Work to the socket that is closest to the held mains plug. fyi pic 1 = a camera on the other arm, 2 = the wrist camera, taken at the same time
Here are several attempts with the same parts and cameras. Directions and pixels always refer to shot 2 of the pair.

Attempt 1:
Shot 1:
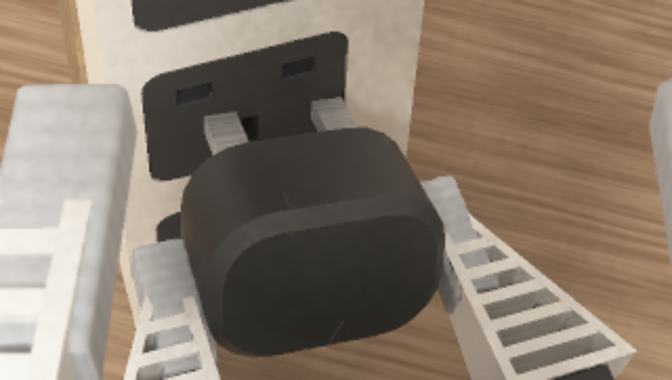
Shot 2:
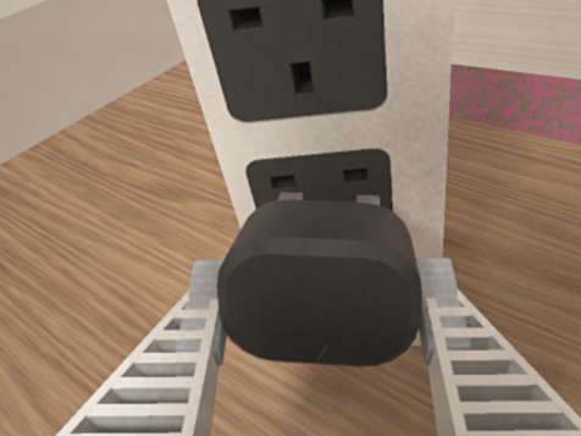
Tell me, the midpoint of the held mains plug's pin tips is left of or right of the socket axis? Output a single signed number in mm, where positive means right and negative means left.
+1.9
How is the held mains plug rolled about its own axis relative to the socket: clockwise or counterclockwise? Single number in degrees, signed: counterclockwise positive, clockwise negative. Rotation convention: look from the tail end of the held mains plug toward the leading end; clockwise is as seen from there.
-7
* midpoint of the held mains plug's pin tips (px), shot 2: x=329, y=229
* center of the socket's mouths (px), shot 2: x=323, y=203
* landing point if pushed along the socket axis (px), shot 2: x=329, y=204

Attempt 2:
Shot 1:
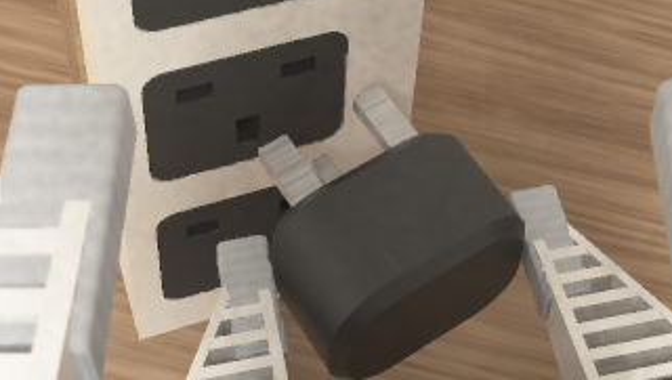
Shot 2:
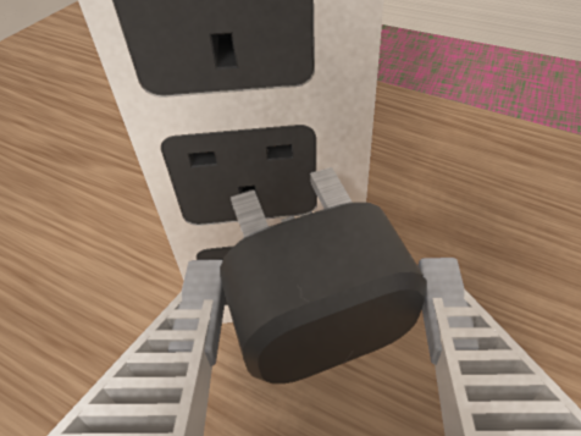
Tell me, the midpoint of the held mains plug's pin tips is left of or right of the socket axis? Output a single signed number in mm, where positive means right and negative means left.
+11.1
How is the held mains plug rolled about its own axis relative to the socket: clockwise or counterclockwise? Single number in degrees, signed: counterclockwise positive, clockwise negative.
+2
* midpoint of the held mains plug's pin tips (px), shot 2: x=285, y=208
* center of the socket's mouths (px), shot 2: x=245, y=179
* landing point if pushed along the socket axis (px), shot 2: x=282, y=175

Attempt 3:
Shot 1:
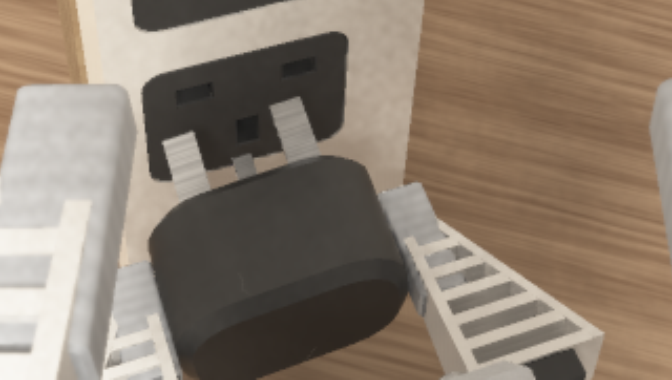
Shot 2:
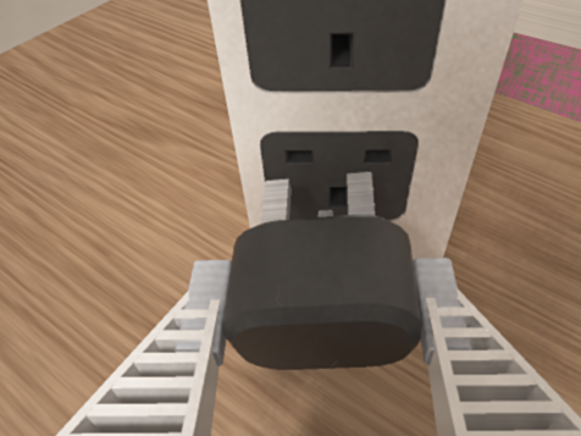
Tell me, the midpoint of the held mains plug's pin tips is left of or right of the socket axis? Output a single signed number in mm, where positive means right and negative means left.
-4.3
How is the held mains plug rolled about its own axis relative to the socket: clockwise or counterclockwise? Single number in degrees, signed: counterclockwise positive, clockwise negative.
+8
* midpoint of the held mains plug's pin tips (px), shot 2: x=323, y=201
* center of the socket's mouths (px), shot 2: x=338, y=180
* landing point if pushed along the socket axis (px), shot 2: x=323, y=181
